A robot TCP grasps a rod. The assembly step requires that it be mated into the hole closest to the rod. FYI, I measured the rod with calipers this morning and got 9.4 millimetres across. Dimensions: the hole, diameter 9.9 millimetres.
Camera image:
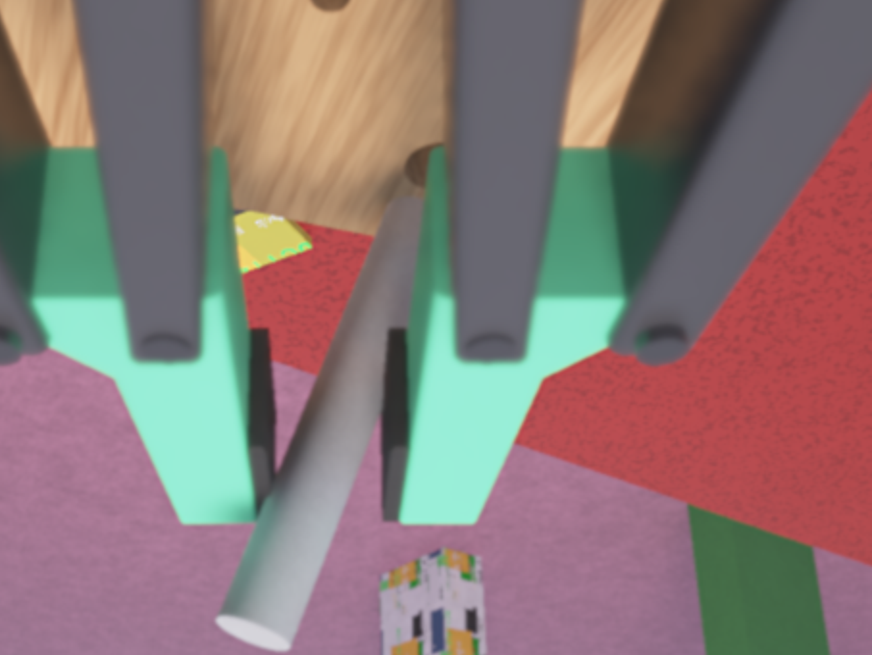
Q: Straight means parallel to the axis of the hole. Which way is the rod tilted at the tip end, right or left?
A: Right
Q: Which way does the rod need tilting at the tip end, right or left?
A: Left
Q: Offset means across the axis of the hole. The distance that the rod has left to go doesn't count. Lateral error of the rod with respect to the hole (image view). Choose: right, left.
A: Left
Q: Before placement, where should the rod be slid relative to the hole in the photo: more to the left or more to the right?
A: It should be slid more to the right.
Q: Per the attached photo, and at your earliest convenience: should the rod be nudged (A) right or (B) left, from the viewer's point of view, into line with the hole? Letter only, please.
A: A
